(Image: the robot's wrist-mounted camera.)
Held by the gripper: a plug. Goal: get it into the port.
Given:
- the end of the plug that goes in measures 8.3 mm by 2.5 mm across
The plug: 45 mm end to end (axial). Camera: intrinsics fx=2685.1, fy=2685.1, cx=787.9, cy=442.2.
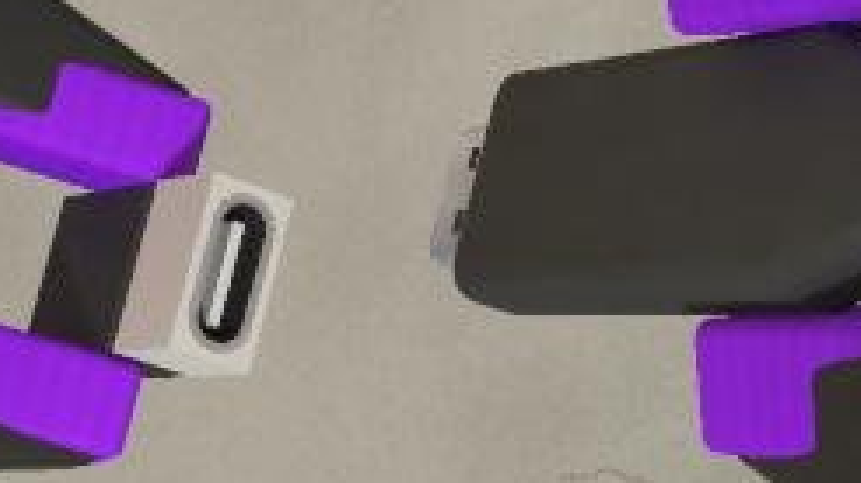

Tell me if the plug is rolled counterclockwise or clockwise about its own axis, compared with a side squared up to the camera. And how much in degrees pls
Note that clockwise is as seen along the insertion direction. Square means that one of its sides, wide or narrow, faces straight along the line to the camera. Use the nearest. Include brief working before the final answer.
Across its tip, its midline runs from (442, 266) to (476, 130)
Square to the camera, that would run from (466, 269) to (452, 127)
So it's rolled about 21° clockwise
Answer: clockwise, 21 deg

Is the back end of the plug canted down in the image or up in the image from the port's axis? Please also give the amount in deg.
down, 1 deg

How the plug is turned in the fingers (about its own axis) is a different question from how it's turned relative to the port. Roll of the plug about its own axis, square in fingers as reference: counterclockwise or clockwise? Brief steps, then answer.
Across its tip, its midline runs from (442, 266) to (476, 130)
Square in the fingers, that would run from (465, 269) to (453, 127)
So it's rolled about 21° clockwise
Answer: clockwise

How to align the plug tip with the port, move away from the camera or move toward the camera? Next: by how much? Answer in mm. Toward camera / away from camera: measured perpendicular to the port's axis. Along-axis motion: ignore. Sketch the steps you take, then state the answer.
Tip at (459, 198), port at (232, 272)
Gap along the axis ≈ 18.7 mm
Pushed straight in, it lands at (303, 219)
Its miss has a component of 77.8 px away from the camera
Scale that way ≈ 14.4 px/mm
Offset = 77.8 / 14.4 = 5.4 mm
Answer: toward, 5.4 mm

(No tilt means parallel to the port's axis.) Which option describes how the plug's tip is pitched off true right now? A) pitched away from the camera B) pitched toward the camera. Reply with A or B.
A

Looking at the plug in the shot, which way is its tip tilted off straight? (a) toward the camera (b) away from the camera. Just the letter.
b

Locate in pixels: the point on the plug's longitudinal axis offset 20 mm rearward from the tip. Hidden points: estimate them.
(634, 183)

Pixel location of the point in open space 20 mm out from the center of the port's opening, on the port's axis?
(395, 255)

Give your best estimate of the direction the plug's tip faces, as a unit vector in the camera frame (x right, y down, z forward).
[-0.55, -0.04, 0.83]

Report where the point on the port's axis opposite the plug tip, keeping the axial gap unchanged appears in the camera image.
(384, 257)

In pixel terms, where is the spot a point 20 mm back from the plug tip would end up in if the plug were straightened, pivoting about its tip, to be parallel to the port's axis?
(662, 171)
